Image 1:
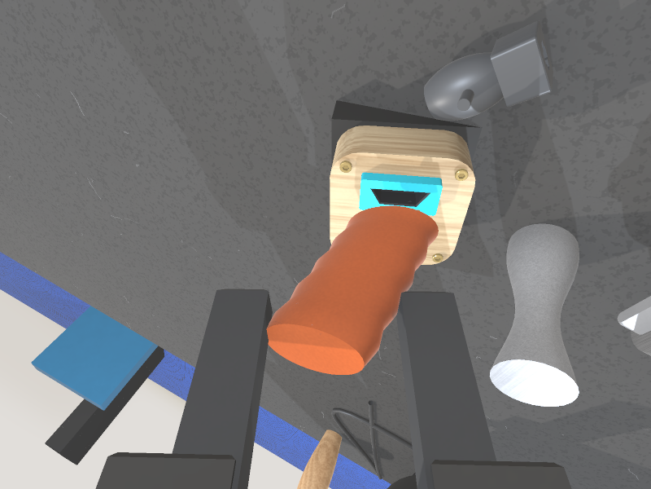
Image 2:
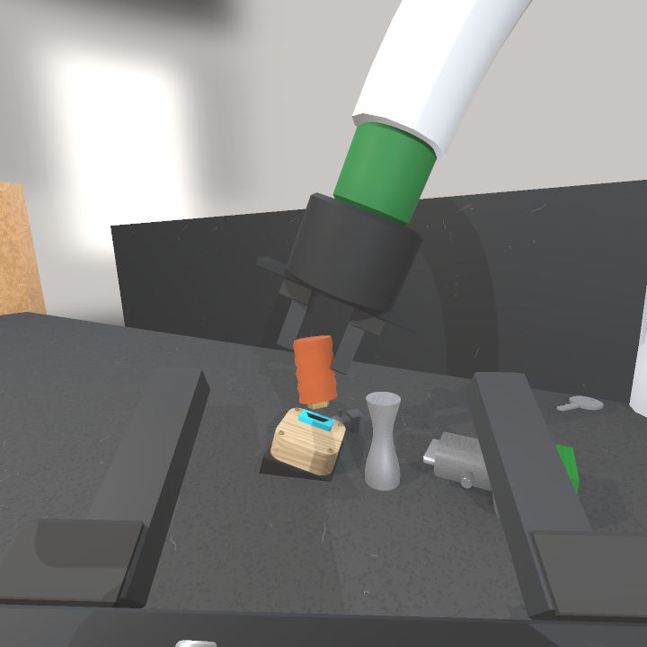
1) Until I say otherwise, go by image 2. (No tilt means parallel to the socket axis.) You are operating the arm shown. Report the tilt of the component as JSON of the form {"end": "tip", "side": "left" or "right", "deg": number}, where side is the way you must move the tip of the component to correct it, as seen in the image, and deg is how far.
{"end": "tip", "side": "left", "deg": 20.5}
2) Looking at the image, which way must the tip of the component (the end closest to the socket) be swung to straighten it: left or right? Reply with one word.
left
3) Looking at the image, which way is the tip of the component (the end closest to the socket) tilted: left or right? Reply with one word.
right
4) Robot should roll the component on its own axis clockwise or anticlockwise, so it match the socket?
clockwise
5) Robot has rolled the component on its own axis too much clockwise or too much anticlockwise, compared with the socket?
anticlockwise
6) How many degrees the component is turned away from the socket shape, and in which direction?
26.8° counterclockwise
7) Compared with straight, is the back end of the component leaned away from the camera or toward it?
Away from the camera
